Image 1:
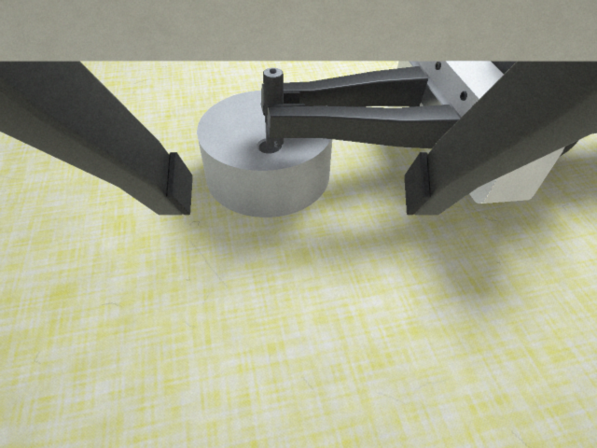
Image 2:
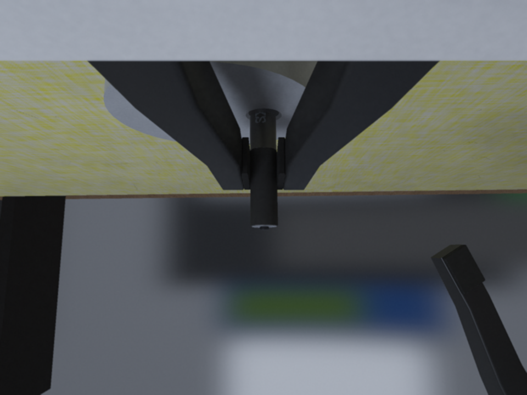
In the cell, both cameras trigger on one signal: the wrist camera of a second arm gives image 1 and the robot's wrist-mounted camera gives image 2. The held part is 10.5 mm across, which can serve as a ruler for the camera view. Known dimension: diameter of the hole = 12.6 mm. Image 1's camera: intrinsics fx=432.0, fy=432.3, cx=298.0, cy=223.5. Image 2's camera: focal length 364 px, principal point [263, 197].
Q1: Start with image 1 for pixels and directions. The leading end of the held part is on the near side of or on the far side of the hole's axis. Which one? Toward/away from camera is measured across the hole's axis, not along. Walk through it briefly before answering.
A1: Image 1: tip at [275, 142], hole at [269, 145]
Image 2: tip at [262, 116], hole at [263, 115]
Let g be the gap along the axis, d the offset away from image 1's camera, and s the offset to the right in image 1
s ≈ 3.4 mm
In image 1 it looks 1.9 mm out along the axis: 0.79 g + 0.61 d - 0.01 s = 1.9
In image 2 it looks -0.3 mm across the axis (right is positive): -0.99 d + 0.13 s = -0.3
Solving: g = 1.9 mm, d = 0.7 mm
=> Far side

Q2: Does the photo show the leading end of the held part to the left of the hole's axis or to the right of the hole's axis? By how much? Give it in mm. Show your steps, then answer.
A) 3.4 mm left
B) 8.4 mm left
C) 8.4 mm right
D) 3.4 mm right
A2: Tip at [275, 142], hole at [269, 145]
Gap along the axis ≈ 1.8 mm
Pushed straight in, it lands at [275, 144]
Its miss has a component of 5.8 px right
Scale that way ≈ 1.7 px/mm
Offset = 5.8 / 1.7 = 3.4 mm
=> D

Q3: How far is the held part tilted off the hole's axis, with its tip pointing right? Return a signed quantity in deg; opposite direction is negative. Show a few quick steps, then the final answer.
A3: Tip at [275, 142]
30 mm back along its center line: [273, 96]
If it were straight, that would be at [273, 96]
The difference has a component of 0.6 px right
At about 1.87 px/mm, that's 0.6 / 1.87 = 0.3 mm
Its back end leans asin(0.3 / 30) = 1° that way, so its tip points left
=> -1
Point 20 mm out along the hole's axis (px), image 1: [267, 116]
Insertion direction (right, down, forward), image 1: [-0.01, 0.67, 0.74]
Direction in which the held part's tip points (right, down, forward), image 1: [-0.02, 0.67, 0.74]
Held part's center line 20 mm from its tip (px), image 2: [263, 165]
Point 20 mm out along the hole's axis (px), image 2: [264, 163]
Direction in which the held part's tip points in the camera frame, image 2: [-0.01, -0.99, 0.17]
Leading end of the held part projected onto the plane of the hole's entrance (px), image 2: [262, 112]
